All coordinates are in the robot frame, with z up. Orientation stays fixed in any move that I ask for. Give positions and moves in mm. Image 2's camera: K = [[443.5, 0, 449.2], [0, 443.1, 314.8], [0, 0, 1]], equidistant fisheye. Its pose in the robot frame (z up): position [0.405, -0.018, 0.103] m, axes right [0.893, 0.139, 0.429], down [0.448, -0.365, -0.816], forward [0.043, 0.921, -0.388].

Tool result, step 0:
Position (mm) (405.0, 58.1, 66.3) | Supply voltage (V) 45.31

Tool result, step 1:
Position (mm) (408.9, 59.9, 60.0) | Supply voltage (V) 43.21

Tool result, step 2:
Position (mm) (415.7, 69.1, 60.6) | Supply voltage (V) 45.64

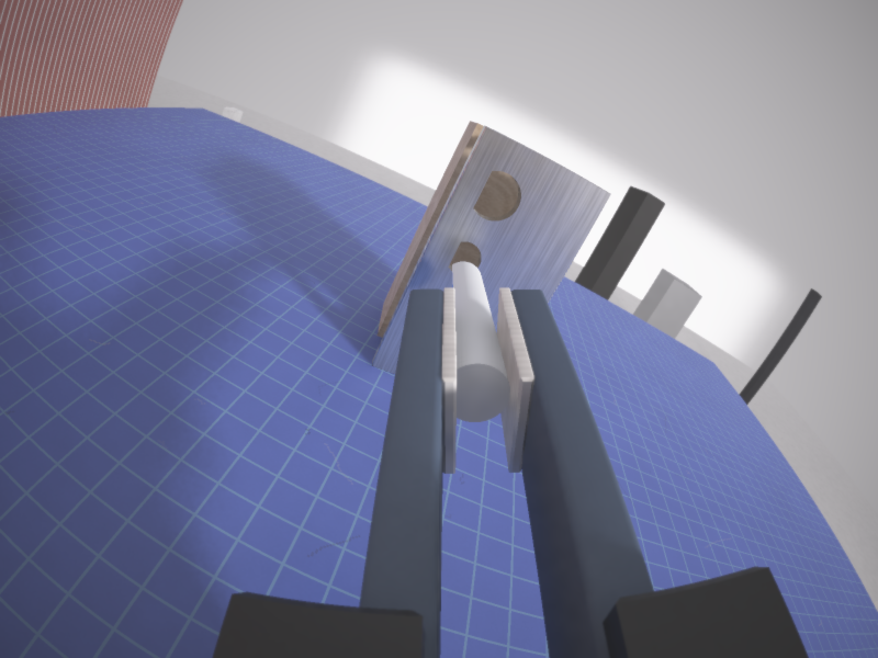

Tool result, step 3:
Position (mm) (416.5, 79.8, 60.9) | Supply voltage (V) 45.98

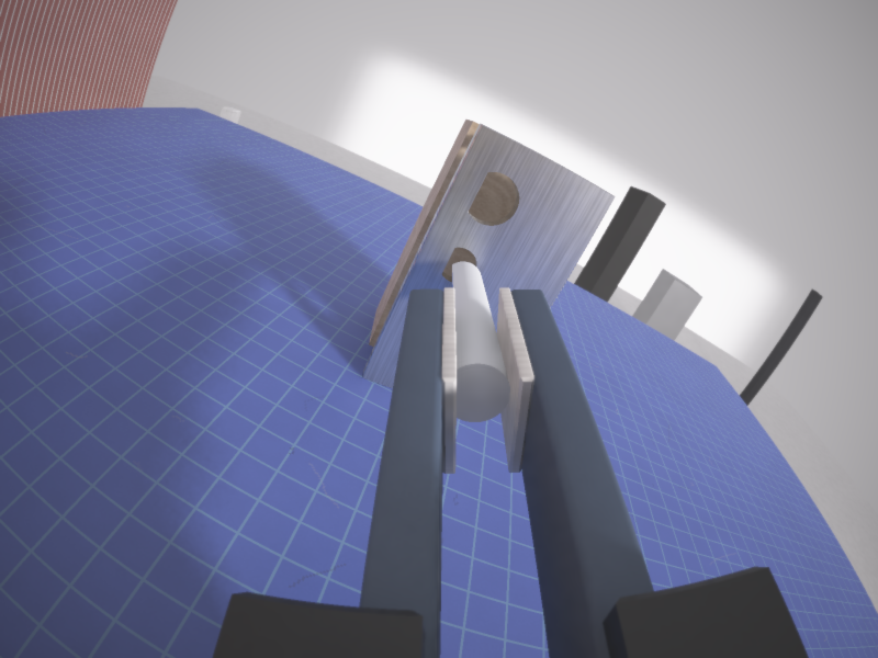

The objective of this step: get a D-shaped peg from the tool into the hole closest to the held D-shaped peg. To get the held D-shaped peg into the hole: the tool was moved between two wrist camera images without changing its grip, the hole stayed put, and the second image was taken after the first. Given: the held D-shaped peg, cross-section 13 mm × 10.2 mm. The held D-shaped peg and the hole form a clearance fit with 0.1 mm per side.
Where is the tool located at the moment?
(416.5, 79.8, 60.9)
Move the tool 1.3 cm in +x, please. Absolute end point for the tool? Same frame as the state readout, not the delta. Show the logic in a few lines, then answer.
Now at (416.5, 79.8, 60.9)
Move by (13.0, 0.0, 0.0)
x: 416.5 + 13.0 = 429.5
y: 79.8 + 0.0 = 79.8
z: 60.9 + 0.0 = 60.9
Answer: (429.5, 79.8, 60.9)
